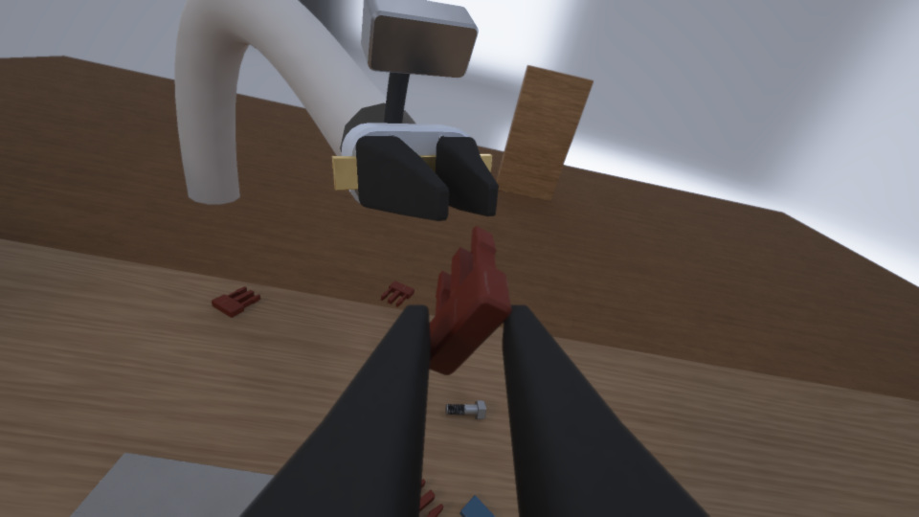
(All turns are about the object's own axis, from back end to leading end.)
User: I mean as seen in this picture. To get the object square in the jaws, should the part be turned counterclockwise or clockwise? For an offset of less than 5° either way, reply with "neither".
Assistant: counterclockwise
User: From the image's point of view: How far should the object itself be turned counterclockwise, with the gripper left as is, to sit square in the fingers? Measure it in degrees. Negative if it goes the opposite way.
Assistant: +31
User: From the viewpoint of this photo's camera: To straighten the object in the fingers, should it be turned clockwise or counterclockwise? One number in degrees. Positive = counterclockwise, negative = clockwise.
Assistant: +31
